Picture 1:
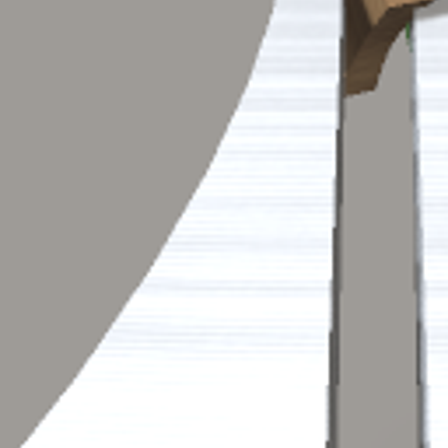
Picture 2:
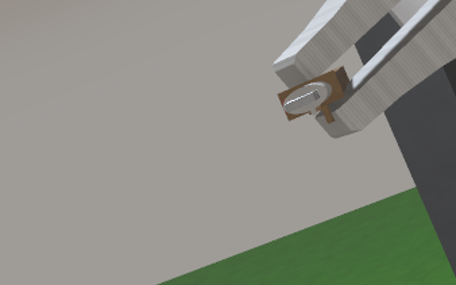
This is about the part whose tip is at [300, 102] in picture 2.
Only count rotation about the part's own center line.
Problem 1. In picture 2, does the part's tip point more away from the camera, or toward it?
Toward
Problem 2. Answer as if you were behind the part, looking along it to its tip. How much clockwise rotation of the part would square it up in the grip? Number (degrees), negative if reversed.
16.3
